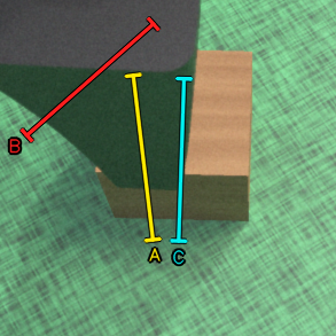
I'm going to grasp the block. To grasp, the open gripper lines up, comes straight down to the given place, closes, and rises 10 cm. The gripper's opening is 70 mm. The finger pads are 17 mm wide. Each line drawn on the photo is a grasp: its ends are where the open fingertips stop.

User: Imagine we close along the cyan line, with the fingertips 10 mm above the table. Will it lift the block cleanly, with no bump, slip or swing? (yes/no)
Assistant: yes
